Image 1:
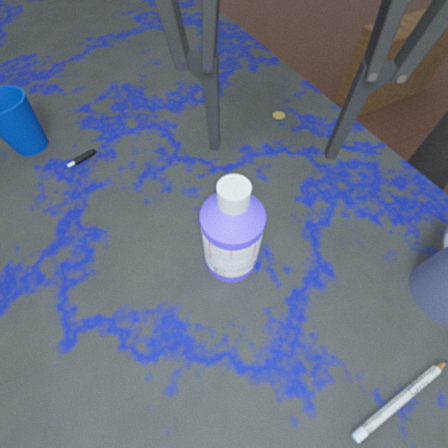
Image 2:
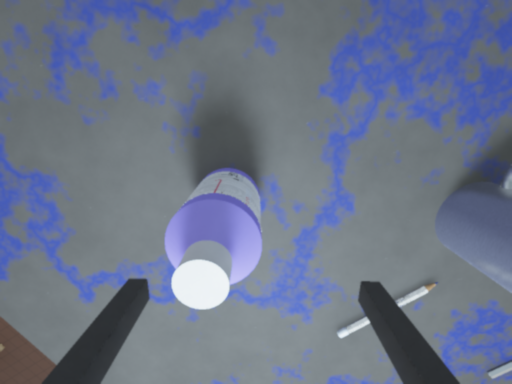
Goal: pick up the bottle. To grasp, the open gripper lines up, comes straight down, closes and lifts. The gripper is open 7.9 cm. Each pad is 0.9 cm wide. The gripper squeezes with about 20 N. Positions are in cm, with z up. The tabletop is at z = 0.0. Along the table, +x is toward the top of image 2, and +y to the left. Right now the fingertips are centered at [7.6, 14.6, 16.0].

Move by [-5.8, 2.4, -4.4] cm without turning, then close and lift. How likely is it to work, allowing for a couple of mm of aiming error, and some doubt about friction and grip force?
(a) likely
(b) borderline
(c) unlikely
c

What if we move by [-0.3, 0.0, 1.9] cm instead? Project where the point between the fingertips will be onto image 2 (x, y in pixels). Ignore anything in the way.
[253, 338]

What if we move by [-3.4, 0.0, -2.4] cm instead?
[254, 316]

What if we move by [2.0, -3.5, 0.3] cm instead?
[358, 248]

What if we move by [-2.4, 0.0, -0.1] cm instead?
[254, 338]

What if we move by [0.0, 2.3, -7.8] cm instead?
[220, 213]

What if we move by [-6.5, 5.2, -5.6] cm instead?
[175, 318]
